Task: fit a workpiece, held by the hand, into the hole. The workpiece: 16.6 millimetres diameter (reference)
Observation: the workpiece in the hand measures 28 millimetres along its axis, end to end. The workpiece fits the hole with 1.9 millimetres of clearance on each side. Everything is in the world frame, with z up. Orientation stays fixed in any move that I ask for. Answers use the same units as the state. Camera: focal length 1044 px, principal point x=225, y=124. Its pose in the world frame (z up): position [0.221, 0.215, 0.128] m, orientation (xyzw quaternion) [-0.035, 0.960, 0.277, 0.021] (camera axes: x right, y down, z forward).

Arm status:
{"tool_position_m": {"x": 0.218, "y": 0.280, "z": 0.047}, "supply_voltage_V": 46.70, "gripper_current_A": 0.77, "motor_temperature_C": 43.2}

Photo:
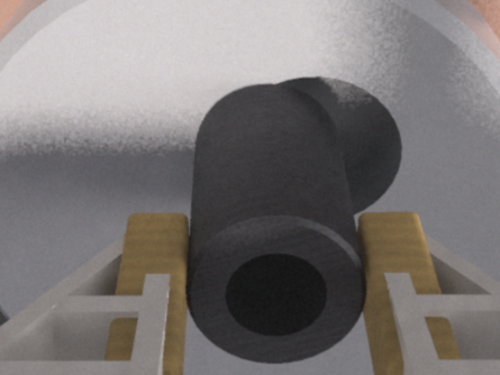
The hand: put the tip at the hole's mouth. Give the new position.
{"x": 0.213, "y": 0.281, "z": 0.046}
